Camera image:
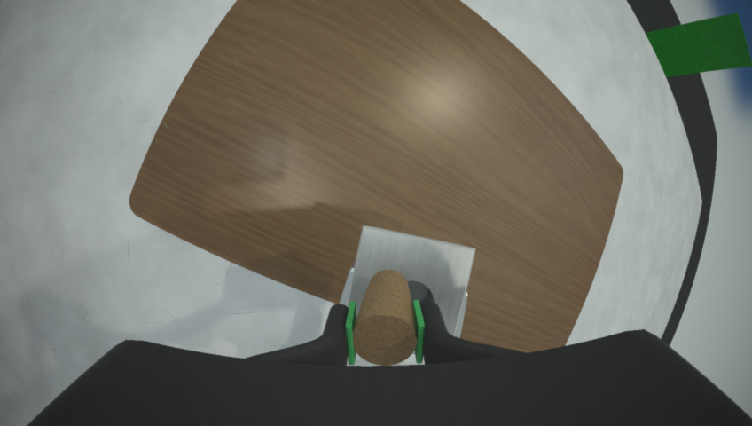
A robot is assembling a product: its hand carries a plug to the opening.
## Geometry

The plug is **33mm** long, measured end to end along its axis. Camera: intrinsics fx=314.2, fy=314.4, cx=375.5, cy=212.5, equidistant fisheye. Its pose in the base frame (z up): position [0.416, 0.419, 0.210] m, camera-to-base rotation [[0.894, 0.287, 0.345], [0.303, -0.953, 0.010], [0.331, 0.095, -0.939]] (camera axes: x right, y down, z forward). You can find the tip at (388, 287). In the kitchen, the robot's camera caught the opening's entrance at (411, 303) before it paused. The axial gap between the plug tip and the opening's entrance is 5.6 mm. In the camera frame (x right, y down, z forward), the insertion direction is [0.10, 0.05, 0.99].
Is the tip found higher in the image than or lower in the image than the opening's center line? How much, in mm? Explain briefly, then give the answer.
Tip at (388, 287), opening at (411, 303)
Gap along the axis ≈ 5.6 mm
Pushed straight in, it lands at (389, 284)
Its miss has a component of 18.2 px toward the top of the picture
Scale that way ≈ 2.48 px/mm
Offset = 18.2 / 2.48 = 7.3 mm
Answer: higher, 7.3 mm
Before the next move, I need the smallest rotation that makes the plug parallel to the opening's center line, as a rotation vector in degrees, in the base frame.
[-15, -6, -7]
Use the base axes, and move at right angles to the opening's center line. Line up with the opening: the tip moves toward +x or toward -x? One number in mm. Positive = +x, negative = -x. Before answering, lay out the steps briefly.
Move to the right ≈ 8.7 mm, along [0.86, 0.31, 0.42]
Move toward the bottom of the picture ≈ 7.4 mm, along [0.27, -0.95, 0.14]
x: 8.7 × 0.86 + 7.4 × 0.27 = 9.5 mm
Answer: 9.5
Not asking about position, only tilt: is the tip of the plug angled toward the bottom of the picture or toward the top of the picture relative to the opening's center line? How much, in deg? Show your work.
Tip at (388, 287)
30 mm back along its center line: (384, 334)
If it were straight, that would be at (382, 306)
The difference has a component of 29.5 px toward the bottom of the picture
At about 3.31 px/mm, that's 29.5 / 3.31 = 8.9 mm
Its tail end leans asin(8.9 / 30) = 17° that way, so its tip points toward the top of the picture
Answer: up, 17°
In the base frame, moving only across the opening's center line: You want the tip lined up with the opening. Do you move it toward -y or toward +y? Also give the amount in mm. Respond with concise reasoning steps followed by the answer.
Move to the right ≈ 8.7 mm, along [0.86, 0.31, 0.42]
Move toward the bottom of the picture ≈ 7.4 mm, along [0.27, -0.95, 0.14]
y: 8.7 × 0.31 + 7.4 × -0.95 = -4.3 mm
Answer: -y, 4.3 mm
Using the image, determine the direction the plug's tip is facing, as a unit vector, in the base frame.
[0.33, 0.27, -0.91]
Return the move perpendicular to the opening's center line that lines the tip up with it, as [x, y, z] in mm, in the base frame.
[9.4, -4.4, 4.7]
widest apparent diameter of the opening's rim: 45 px
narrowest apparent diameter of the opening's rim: 43 px
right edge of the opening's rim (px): (434, 302)
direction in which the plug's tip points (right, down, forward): [0.07, -0.25, 0.97]
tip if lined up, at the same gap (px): (411, 306)
